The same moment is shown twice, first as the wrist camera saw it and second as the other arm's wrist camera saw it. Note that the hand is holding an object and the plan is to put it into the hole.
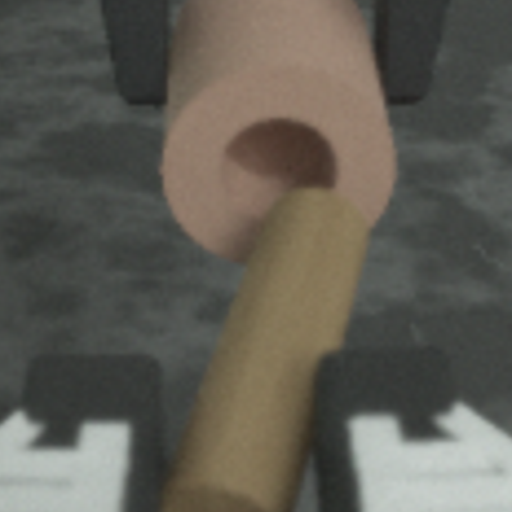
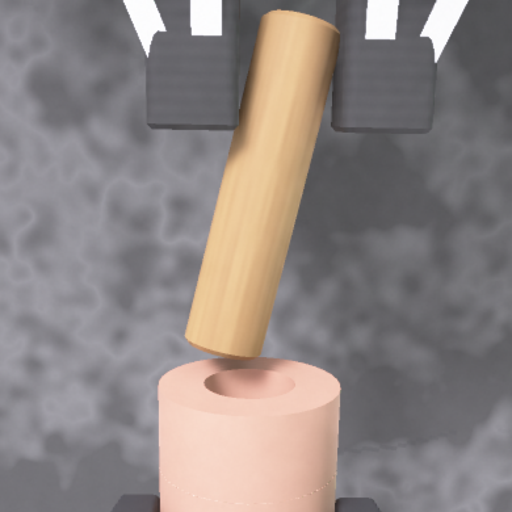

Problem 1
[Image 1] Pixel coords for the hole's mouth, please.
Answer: (279, 170)
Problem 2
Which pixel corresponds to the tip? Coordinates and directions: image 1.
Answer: (317, 228)
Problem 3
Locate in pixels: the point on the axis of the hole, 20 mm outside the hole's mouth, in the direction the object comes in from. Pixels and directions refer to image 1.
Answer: (289, 309)
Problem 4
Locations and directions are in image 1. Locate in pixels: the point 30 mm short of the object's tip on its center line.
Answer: (230, 493)
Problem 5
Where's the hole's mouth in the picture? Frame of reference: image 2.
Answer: (249, 383)
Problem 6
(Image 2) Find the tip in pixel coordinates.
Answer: (221, 349)
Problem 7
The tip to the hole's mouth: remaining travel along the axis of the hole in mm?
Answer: 2 mm
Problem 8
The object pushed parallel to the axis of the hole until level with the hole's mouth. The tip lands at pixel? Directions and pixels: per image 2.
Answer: (221, 370)
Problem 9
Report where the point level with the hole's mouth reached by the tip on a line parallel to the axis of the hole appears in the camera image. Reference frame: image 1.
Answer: (316, 214)
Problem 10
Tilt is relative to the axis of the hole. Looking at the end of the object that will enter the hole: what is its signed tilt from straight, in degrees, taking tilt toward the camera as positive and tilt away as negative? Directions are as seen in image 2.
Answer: 5°
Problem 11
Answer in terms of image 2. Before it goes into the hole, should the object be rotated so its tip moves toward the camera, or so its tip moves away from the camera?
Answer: It should be rotated so its tip moves away from the camera.
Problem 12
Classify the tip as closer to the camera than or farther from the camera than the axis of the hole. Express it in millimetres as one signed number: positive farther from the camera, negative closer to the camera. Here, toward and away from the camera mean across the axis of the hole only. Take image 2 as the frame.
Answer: 4
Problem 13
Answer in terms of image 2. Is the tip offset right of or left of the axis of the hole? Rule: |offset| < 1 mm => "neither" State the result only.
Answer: left
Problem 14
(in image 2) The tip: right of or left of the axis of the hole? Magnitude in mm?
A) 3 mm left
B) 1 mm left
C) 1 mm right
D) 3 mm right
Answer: A
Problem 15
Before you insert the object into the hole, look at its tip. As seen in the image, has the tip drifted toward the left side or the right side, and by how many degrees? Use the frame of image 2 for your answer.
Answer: The left side, 13 degrees
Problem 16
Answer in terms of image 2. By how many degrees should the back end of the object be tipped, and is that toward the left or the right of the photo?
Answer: 13°, toward the left.
